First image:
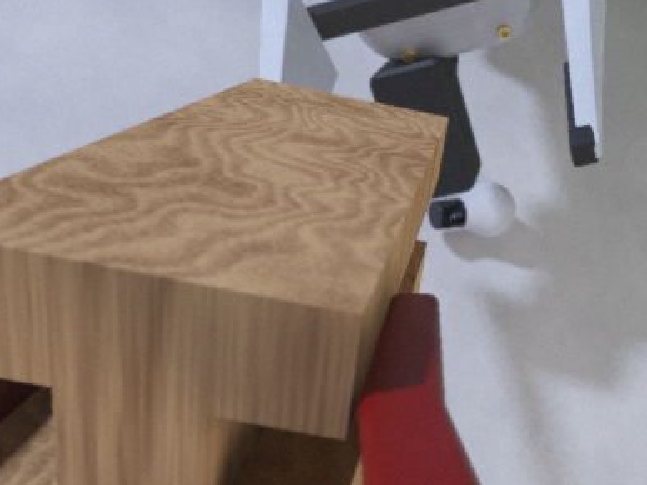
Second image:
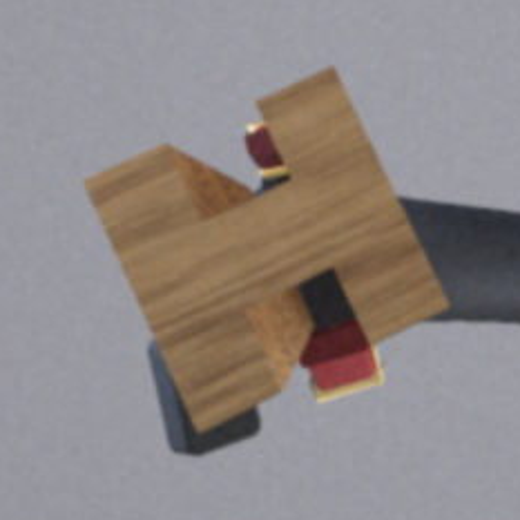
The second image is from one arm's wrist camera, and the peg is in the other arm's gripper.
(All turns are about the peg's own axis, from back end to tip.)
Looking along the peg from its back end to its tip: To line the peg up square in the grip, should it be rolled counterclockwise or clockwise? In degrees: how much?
counterclockwise, 11.2 degrees

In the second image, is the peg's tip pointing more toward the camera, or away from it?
toward

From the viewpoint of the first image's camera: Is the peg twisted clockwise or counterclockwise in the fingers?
clockwise

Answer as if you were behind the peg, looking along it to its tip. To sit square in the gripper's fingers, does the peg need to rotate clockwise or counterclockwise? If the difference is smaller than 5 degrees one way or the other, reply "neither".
counterclockwise

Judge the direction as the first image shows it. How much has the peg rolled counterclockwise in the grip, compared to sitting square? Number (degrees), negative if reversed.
-11.2
